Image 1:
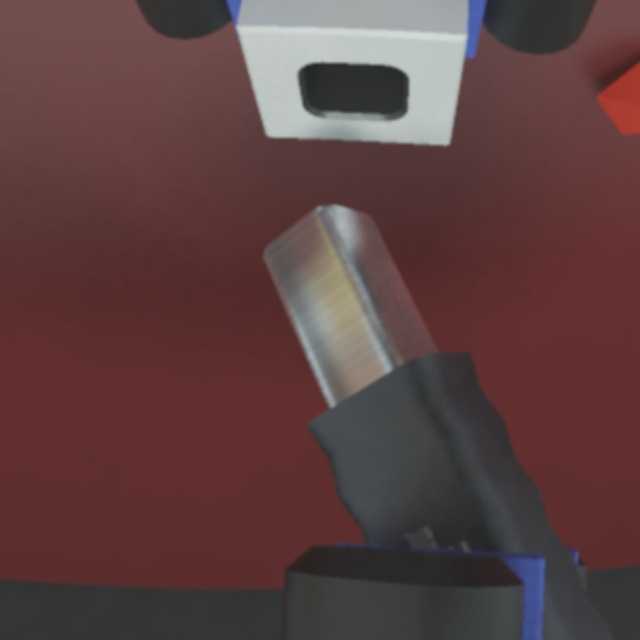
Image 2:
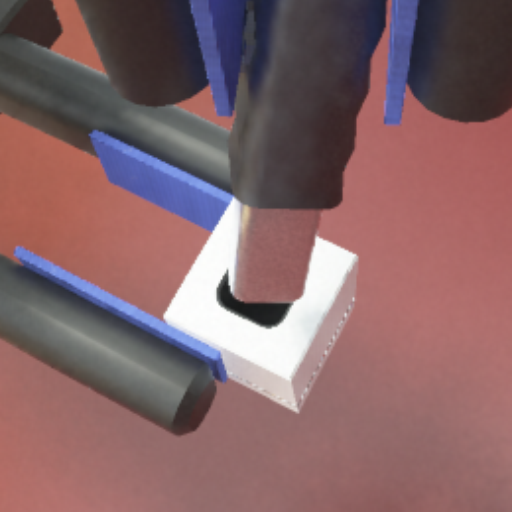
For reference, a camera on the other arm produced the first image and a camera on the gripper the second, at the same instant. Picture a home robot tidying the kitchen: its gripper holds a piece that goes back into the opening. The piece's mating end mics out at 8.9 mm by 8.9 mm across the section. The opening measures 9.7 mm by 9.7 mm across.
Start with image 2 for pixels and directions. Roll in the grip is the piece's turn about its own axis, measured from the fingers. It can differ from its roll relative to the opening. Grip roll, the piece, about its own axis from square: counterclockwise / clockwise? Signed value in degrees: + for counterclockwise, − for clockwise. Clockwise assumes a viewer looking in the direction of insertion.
13
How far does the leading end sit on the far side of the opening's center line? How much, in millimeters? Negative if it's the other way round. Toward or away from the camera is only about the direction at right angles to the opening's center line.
-4.2
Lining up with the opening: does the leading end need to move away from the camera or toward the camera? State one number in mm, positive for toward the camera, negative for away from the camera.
-4.2
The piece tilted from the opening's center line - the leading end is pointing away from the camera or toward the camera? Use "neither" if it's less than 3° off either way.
Toward
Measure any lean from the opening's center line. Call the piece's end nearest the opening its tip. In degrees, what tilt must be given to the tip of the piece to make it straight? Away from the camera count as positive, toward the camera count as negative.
+23°
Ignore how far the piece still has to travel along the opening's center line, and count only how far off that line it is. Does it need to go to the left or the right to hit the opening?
left
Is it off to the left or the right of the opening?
right
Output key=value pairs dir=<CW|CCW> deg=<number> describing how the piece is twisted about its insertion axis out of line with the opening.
dir=CCW deg=34
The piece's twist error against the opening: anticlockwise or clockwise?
The twist error is anticlockwise.
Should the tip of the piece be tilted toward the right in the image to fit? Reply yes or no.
yes
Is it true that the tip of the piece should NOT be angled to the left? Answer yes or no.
yes
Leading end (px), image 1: (317, 234)
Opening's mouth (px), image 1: (354, 93)
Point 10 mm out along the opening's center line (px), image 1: (345, 185)
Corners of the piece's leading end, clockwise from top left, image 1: (257, 253), (323, 201), (374, 215), (311, 262)
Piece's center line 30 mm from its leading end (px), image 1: (456, 529)
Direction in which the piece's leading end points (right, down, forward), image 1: [-0.43, -0.86, 0.29]
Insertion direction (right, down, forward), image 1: [0.04, -0.95, 0.29]
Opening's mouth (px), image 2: (260, 284)
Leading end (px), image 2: (265, 276)
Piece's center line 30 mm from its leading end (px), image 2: (303, 59)
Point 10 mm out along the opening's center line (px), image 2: (253, 258)
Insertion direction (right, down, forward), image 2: [-0.07, 0.21, 0.97]
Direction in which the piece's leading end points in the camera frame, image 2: [-0.23, 0.61, 0.76]
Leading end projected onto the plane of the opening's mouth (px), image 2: (273, 311)
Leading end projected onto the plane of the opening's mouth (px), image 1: (329, 109)
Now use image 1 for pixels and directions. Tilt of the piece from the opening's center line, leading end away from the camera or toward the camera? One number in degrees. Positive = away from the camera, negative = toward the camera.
6
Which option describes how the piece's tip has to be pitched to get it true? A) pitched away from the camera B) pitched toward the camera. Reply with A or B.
B
